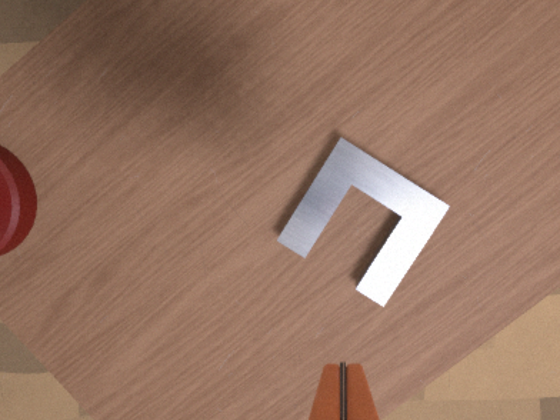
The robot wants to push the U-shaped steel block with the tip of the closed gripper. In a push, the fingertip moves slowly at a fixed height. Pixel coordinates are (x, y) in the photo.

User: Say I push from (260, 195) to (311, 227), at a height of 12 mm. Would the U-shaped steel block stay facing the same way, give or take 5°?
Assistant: No
